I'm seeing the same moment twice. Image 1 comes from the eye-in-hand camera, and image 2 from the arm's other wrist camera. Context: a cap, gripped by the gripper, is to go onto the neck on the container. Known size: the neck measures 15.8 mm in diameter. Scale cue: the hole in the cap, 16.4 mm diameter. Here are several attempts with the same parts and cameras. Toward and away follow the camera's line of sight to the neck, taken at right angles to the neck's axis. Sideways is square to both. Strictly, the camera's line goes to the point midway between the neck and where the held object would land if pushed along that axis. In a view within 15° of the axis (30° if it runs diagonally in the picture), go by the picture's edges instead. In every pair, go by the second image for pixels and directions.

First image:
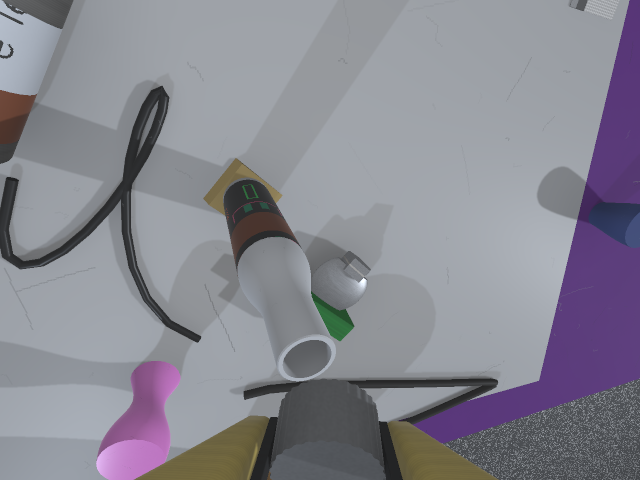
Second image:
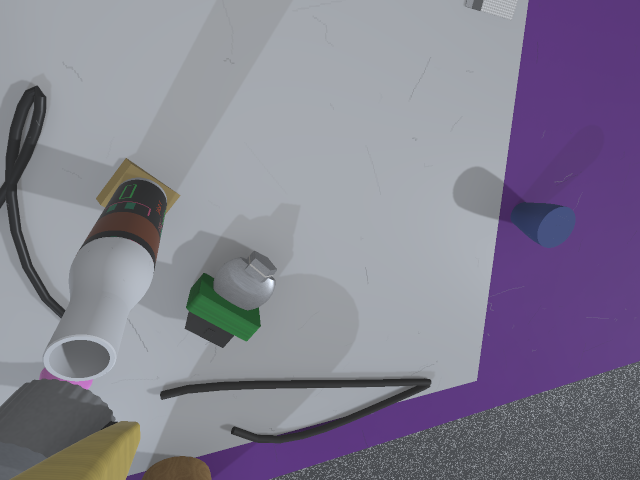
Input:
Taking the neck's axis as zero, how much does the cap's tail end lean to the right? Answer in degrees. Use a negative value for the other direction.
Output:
-19
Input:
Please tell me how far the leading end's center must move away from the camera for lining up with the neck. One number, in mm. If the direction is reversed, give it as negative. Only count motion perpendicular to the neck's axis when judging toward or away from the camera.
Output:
-1.2
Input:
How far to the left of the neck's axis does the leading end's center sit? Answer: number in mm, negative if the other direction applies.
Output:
-1.2
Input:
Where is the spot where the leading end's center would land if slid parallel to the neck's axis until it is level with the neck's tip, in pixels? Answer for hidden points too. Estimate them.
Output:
(84, 363)

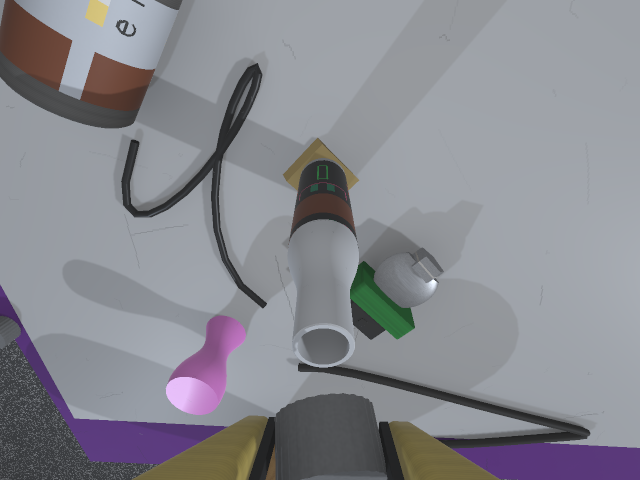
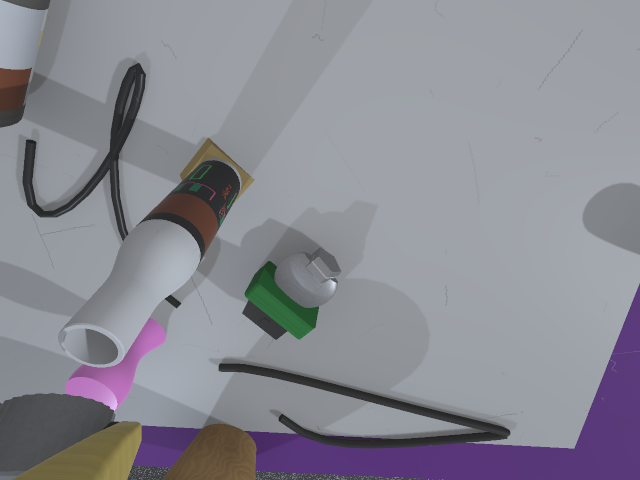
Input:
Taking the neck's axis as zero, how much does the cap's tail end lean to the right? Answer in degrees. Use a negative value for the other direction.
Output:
14
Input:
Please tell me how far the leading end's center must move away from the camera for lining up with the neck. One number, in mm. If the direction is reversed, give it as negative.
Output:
-3.4
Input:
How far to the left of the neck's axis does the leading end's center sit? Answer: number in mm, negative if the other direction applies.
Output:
-3.2
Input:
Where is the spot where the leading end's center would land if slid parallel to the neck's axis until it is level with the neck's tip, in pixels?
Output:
(98, 360)

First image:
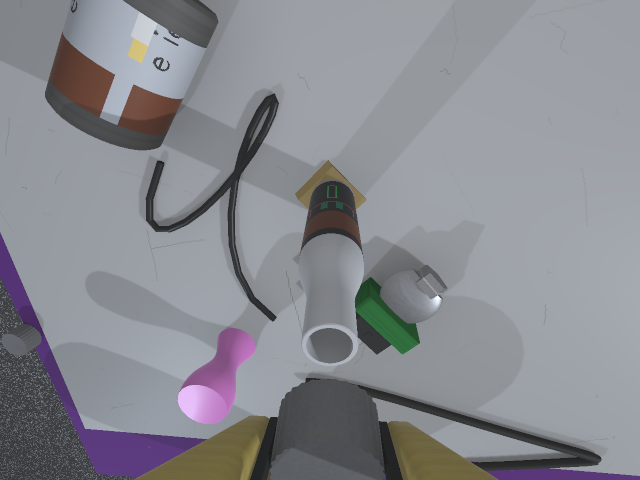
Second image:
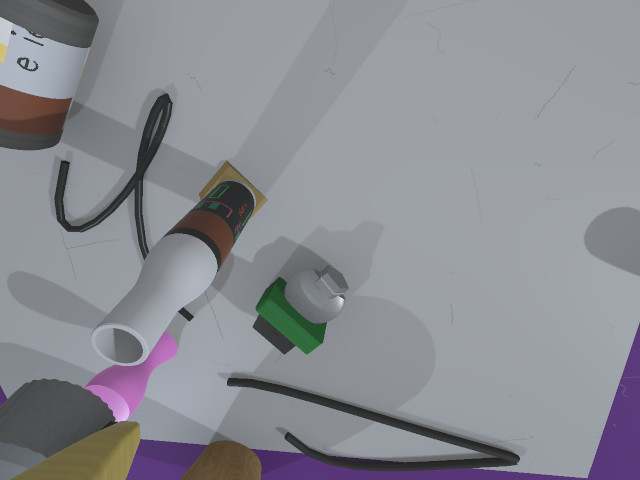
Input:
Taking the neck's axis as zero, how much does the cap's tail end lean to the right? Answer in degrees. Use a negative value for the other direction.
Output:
0
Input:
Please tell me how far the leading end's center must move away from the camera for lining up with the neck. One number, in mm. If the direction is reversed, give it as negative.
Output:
0.0
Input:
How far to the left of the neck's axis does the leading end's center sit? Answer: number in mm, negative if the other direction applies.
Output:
0.0
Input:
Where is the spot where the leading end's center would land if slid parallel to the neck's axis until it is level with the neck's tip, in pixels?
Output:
(119, 346)

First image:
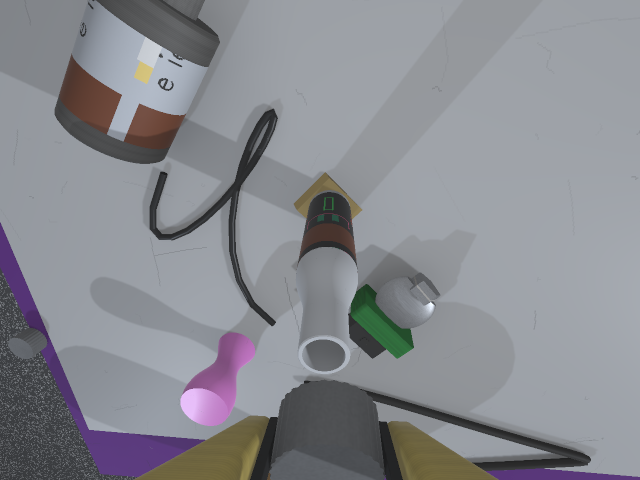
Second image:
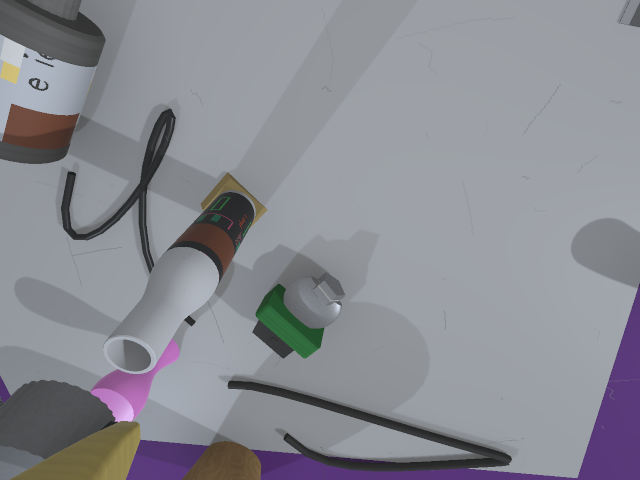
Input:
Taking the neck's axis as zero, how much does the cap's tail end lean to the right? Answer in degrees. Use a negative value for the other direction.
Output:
1
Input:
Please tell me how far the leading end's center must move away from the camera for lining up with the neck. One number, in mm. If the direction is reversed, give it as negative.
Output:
7.3
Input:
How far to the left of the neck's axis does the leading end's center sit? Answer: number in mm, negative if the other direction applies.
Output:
3.8
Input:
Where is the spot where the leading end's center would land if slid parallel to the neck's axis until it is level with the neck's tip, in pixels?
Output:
(127, 335)

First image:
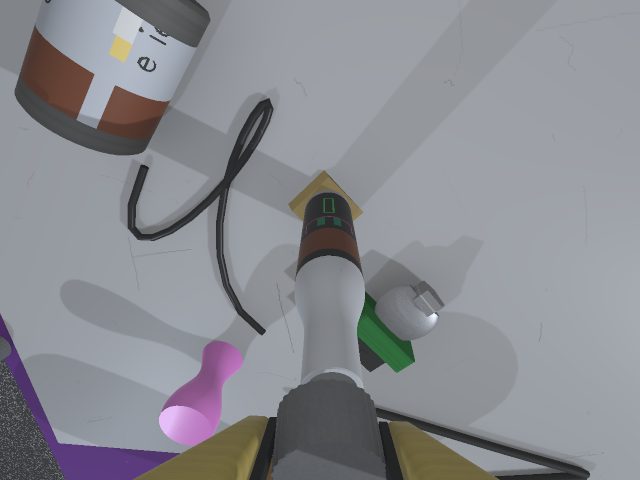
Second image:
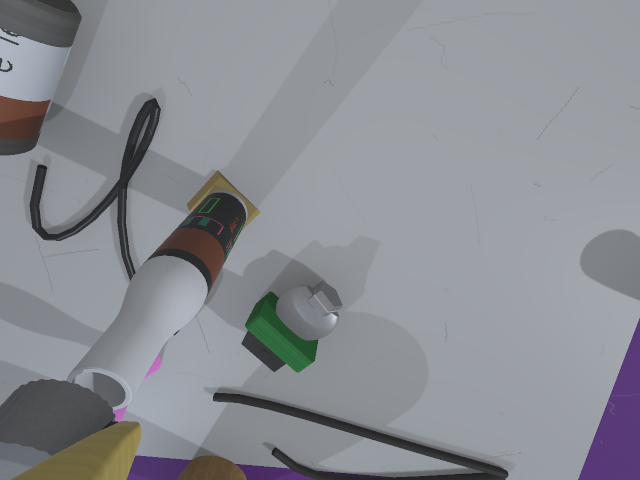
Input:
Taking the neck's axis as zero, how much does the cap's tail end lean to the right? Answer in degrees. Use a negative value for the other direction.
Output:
2
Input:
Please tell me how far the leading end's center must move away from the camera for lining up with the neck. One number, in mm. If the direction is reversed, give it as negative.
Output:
1.7
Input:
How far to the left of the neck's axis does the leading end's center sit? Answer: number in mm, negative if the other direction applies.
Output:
3.2
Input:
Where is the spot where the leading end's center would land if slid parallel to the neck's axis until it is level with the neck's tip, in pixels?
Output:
(88, 381)
